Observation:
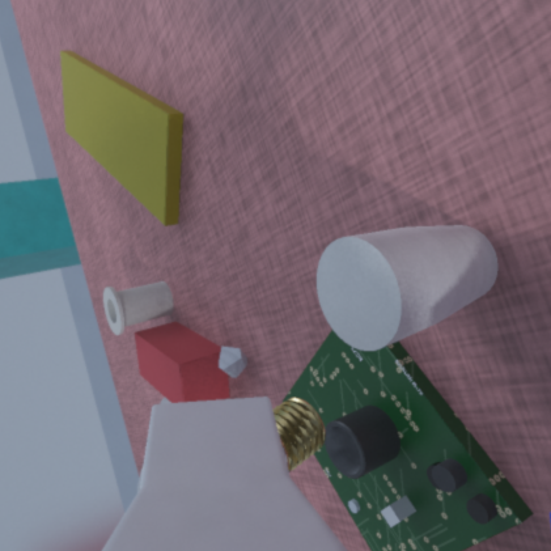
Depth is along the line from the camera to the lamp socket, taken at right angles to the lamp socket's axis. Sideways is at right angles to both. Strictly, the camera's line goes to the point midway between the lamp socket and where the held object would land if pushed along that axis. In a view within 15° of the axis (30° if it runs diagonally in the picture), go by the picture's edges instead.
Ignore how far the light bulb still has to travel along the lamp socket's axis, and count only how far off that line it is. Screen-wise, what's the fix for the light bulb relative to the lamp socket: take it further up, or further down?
Take it further down on the screen.
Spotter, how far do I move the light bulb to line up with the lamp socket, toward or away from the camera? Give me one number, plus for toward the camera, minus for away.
-24 mm
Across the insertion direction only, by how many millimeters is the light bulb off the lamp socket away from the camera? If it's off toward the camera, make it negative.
-24 mm
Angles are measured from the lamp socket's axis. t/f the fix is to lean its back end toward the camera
false
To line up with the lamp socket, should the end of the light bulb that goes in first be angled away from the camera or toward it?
toward
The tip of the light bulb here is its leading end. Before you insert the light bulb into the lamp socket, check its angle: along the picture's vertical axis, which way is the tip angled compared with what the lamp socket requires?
Up
